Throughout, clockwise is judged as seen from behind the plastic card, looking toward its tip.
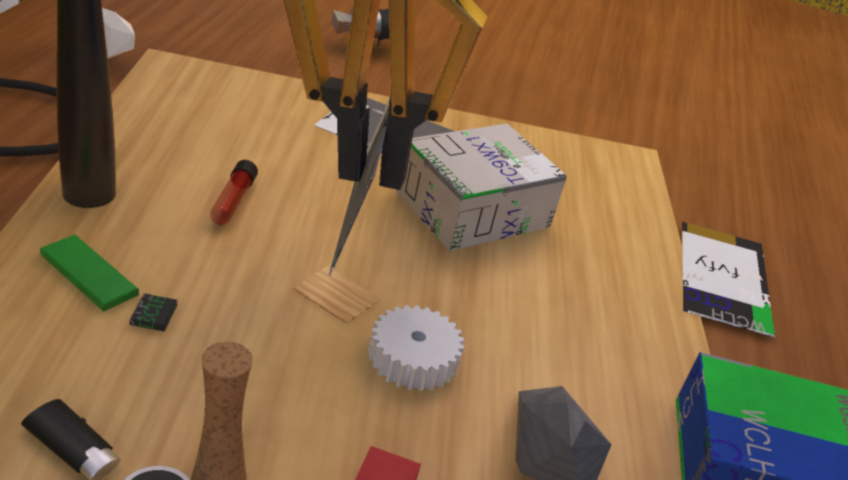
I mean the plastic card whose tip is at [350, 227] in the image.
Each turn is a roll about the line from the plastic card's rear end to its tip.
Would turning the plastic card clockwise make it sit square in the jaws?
Yes
